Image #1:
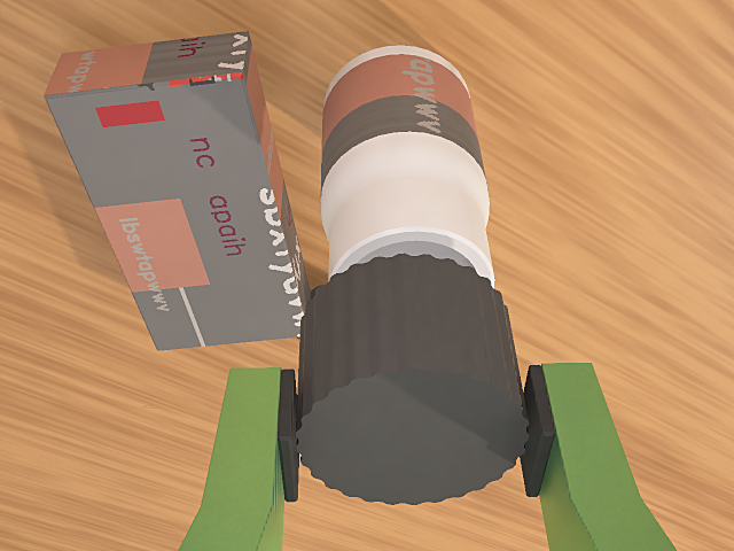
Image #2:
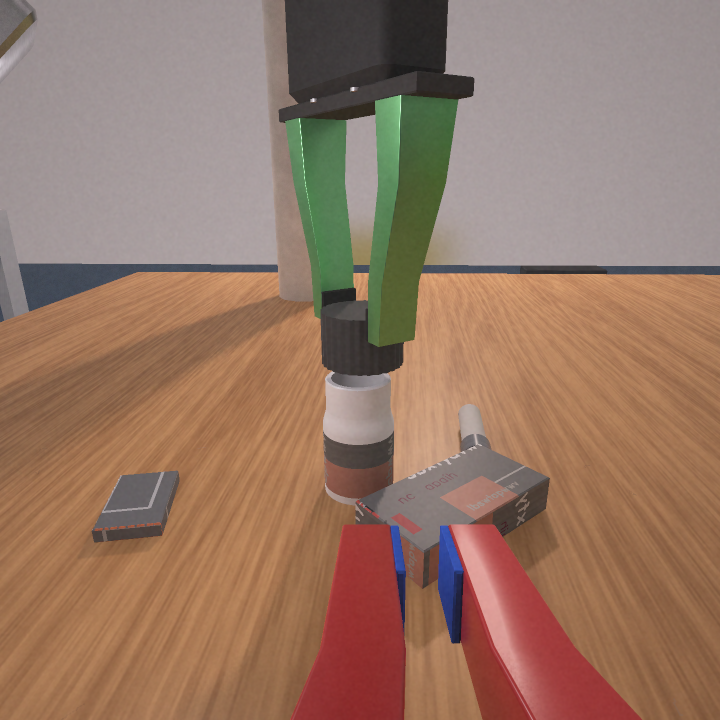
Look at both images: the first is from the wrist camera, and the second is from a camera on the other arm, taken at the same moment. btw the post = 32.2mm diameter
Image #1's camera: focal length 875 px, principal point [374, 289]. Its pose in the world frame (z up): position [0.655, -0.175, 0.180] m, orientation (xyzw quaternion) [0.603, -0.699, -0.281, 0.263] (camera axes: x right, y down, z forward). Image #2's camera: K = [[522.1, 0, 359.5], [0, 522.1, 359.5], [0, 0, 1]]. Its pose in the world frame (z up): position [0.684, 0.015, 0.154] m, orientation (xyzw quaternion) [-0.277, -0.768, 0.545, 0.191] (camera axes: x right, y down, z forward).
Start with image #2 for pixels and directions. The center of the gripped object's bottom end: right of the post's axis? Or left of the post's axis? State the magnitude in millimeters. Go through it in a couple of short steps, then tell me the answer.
Leading end at [362, 361], post at [358, 377]
Gap along the axis ≈ 8.5 mm
Pushed straight on, it lands at [362, 377]
Its miss has a component of 4.7 px right
Scale that way ≈ 2.05 px/mm
Offset = 4.7 / 2.05 = 2.3 mm
=> 2.3 mm right
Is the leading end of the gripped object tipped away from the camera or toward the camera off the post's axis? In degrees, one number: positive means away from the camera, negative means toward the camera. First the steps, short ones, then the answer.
If it were straight, the gripped object would be seen about 70° from end-on
It's seen about 70° from end-on
Its rear end leans 70 - 70 = 0°
=> 0
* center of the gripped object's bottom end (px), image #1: [404, 329]
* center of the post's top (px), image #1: [411, 291]
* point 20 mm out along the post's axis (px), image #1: [418, 371]
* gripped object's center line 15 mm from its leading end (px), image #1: [409, 393]
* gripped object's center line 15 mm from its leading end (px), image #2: [362, 331]
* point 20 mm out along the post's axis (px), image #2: [357, 338]
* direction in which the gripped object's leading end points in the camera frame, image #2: [0.01, 0.94, 0.33]
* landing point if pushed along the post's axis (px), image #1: [402, 297]
